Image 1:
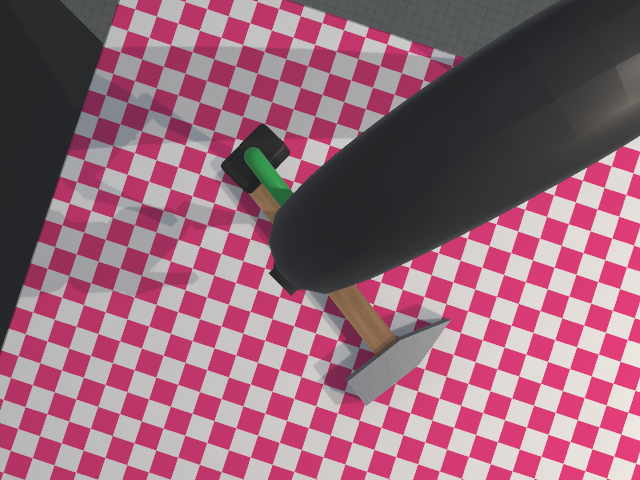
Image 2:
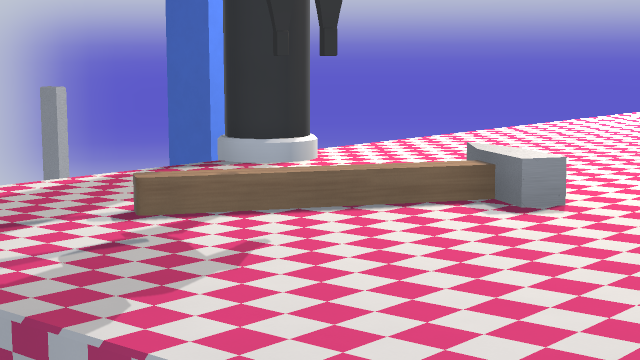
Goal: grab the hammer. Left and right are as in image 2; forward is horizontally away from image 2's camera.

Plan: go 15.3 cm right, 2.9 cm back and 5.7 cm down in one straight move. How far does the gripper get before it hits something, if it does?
All the way
